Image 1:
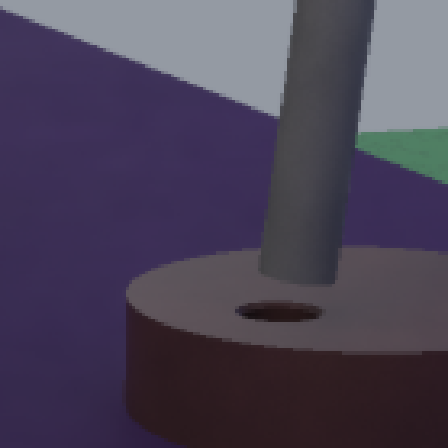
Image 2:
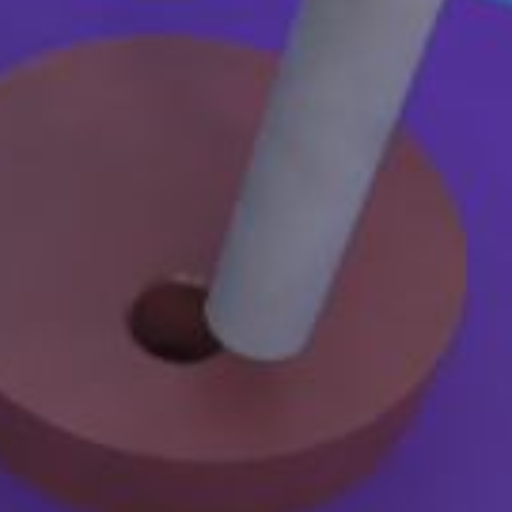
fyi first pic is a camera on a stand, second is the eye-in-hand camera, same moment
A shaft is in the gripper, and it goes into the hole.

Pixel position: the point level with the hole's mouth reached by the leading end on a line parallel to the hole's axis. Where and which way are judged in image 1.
(296, 326)

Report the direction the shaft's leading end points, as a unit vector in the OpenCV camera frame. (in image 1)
[-0.13, 0.98, 0.12]

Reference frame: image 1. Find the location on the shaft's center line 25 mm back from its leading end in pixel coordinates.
(314, 152)

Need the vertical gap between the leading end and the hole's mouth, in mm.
10.3

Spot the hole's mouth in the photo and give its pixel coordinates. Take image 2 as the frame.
(181, 317)

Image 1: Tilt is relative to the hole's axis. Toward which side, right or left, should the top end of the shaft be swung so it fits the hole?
left

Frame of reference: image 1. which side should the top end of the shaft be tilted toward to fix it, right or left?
left

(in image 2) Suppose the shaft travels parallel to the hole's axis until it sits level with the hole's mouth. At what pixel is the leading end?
(248, 358)

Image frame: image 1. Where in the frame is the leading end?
(297, 275)

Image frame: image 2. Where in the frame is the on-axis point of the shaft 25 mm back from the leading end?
(301, 194)

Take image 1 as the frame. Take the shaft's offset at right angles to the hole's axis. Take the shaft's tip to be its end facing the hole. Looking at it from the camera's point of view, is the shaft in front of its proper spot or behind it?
front

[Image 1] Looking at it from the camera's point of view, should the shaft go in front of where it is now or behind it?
behind

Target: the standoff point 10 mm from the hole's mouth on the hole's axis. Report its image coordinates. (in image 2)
(187, 277)

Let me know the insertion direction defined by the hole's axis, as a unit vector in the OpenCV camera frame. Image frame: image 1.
[-0.01, 0.99, 0.12]

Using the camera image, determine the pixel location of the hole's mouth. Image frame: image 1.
(280, 311)

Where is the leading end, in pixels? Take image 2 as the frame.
(257, 318)

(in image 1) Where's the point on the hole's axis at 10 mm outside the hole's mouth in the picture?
(280, 263)

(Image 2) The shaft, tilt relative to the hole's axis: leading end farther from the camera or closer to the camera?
closer

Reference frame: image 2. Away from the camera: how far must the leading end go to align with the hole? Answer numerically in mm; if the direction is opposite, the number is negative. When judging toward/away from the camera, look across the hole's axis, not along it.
5.1

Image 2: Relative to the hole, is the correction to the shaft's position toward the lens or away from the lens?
Away from the lens
